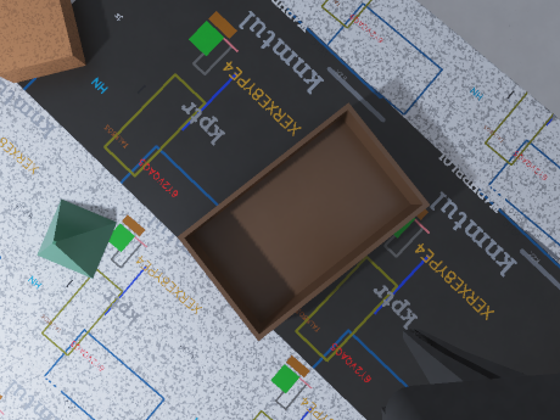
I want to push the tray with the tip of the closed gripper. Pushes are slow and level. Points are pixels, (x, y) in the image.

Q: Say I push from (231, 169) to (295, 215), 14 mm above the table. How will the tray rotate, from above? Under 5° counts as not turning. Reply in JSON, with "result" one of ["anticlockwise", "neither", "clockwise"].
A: {"result": "neither"}
